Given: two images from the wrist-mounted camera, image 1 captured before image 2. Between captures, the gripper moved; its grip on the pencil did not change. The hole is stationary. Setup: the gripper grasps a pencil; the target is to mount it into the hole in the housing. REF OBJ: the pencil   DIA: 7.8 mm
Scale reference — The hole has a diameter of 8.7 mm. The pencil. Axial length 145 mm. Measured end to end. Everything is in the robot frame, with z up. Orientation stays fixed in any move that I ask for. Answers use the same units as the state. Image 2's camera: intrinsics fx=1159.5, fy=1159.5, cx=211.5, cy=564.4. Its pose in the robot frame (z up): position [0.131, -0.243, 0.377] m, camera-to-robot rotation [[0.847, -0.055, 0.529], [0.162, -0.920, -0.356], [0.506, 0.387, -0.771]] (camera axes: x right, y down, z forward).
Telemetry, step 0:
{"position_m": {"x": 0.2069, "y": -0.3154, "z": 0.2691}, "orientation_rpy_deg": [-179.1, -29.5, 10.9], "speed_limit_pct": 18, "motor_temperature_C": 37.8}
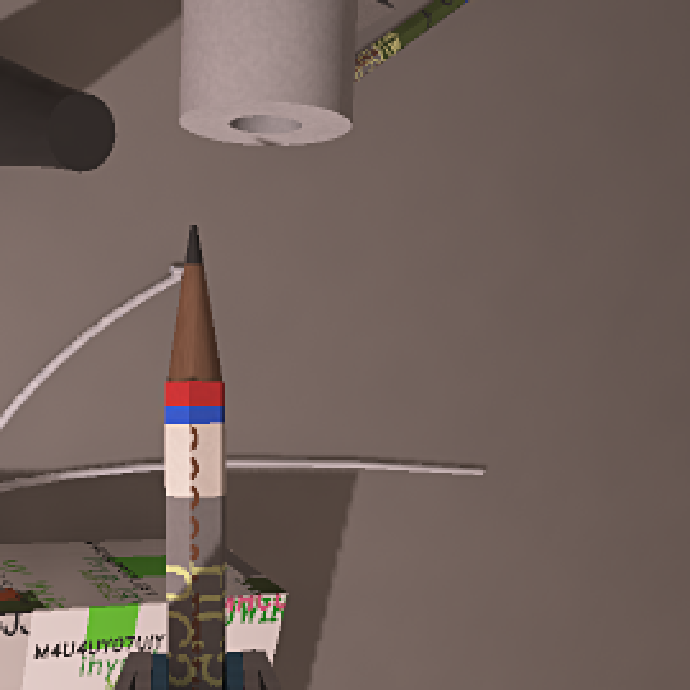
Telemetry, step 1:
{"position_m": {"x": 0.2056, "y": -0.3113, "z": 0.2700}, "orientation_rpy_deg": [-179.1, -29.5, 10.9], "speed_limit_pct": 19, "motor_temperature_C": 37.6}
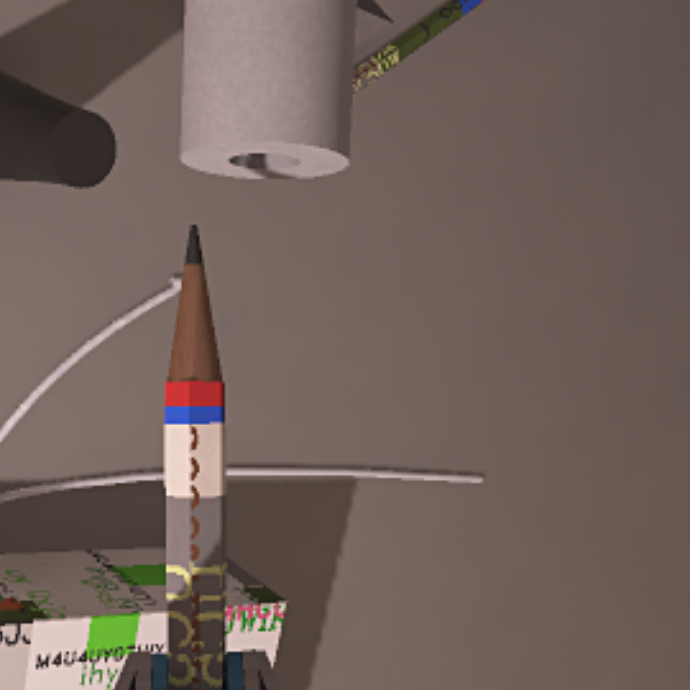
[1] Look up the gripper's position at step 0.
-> {"x": 0.2069, "y": -0.3154, "z": 0.2691}
